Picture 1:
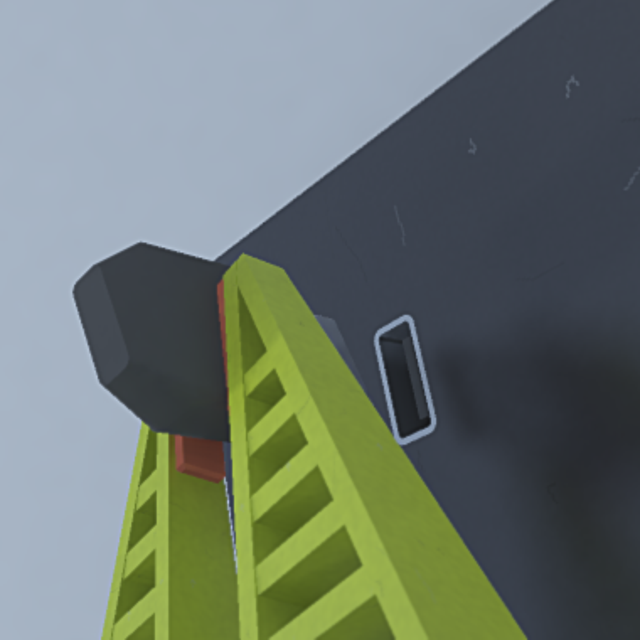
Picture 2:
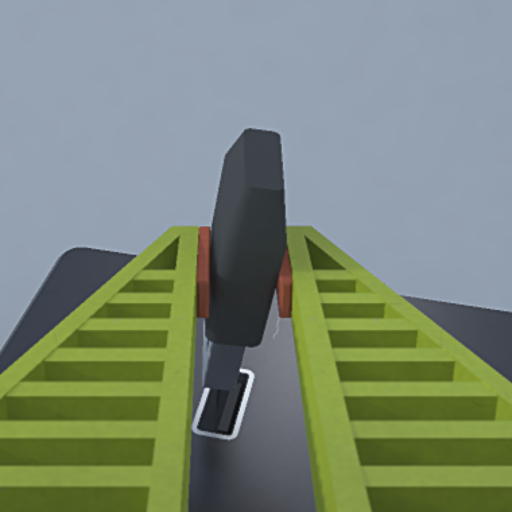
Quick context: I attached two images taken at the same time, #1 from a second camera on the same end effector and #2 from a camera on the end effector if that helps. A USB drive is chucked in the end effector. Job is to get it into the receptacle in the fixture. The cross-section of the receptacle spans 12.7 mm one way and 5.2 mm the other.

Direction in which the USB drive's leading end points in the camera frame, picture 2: [-0.15, 0.75, 0.65]
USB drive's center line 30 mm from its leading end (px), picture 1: (134, 330)
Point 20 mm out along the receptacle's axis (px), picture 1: (263, 356)
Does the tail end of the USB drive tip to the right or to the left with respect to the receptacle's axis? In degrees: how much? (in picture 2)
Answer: Right, 8°
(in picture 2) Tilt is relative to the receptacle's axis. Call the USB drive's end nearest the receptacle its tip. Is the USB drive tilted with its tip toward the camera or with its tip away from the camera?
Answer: It's tilted 4° with its tip away from the camera.
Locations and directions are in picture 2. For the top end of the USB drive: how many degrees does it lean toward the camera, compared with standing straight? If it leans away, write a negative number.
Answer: +4°
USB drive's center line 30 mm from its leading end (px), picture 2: (256, 187)
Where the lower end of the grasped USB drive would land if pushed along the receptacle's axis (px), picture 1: (399, 383)
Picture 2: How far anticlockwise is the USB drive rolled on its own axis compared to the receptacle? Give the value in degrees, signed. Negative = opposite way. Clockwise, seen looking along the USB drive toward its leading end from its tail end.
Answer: +13
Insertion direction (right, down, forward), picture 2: [-0.01, 0.81, 0.59]
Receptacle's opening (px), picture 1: (404, 379)
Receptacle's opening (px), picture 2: (223, 401)
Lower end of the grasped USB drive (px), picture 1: (341, 373)
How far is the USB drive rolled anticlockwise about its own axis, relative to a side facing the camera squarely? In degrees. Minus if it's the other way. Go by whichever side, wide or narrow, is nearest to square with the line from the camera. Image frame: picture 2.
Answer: +9
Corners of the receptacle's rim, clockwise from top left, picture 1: (377, 336), (408, 319), (432, 425), (400, 440)
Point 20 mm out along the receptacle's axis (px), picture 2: (225, 294)
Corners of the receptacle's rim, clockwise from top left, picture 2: (216, 368), (250, 373), (231, 436), (195, 430)
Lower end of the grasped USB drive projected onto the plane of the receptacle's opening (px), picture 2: (218, 400)
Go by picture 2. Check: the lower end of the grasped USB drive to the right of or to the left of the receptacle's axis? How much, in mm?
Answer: Left, 1 mm
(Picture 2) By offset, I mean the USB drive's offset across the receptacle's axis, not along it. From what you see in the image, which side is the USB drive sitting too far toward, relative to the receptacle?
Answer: The left
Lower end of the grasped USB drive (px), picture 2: (218, 357)
